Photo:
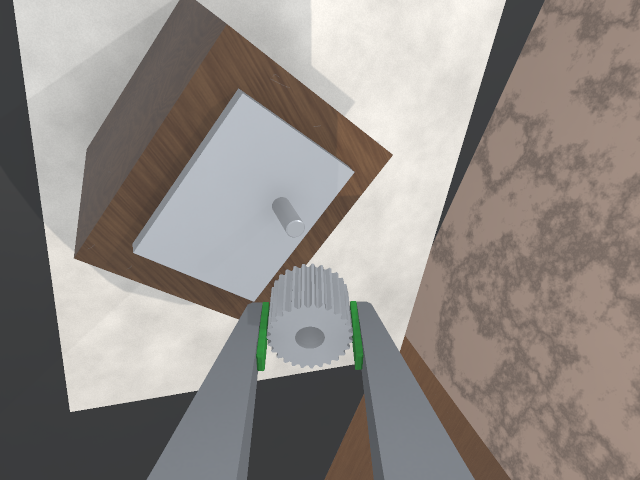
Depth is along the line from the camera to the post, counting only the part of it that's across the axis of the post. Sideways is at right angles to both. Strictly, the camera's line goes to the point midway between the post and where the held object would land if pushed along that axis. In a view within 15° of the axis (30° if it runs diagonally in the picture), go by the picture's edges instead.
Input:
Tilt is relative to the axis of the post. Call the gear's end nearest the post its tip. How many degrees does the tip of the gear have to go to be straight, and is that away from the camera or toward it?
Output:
8°, toward the camera
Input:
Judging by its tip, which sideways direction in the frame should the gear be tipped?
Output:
Left
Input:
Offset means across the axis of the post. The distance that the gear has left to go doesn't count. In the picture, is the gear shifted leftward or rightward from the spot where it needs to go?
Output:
It's shifted leftward.
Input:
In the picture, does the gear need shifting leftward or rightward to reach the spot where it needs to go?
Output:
It needs shifting rightward.
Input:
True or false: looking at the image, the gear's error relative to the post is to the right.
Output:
False
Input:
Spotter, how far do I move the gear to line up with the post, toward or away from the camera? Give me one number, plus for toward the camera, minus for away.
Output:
-7.5 mm
